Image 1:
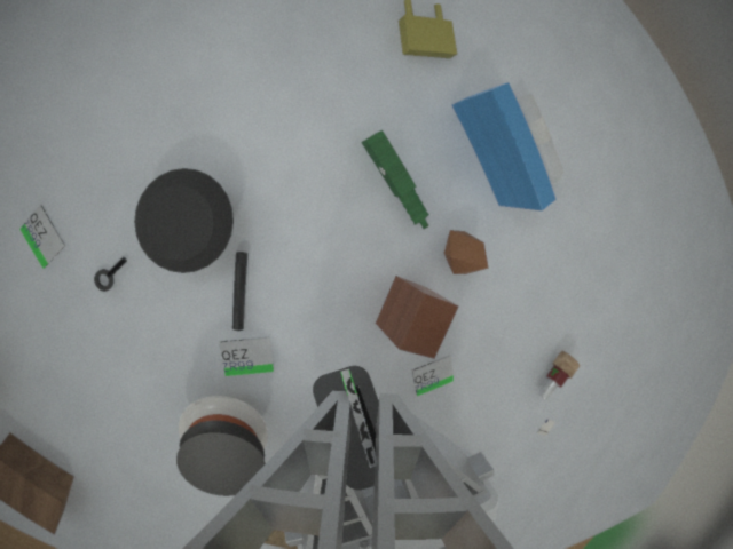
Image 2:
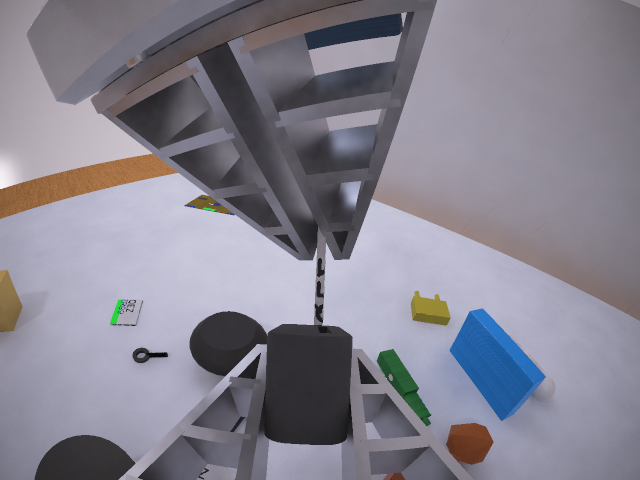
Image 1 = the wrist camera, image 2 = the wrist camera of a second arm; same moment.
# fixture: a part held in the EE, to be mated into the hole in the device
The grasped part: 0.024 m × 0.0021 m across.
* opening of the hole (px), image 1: (366, 422)
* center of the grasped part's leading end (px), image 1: (360, 417)
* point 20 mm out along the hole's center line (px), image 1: (367, 423)
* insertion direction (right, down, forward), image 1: [-0.01, 0.39, 0.92]
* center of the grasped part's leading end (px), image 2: (319, 323)
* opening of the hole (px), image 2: (323, 329)
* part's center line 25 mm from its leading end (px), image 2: (322, 239)
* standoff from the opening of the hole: 1.6 mm
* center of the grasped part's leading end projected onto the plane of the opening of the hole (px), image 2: (318, 328)
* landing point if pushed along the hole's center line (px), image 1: (360, 417)
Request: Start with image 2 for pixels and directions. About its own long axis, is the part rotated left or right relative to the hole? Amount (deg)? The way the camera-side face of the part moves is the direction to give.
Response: left, 3°
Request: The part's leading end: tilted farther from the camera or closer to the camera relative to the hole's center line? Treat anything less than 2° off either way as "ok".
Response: ok
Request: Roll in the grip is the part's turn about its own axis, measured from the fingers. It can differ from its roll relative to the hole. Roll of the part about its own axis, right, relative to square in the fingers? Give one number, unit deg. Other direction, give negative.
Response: 20
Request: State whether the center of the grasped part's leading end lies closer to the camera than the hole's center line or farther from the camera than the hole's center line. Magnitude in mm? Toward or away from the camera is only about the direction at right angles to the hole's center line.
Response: farther, 2.0 mm
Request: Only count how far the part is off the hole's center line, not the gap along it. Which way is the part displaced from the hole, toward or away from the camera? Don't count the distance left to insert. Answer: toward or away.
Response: away
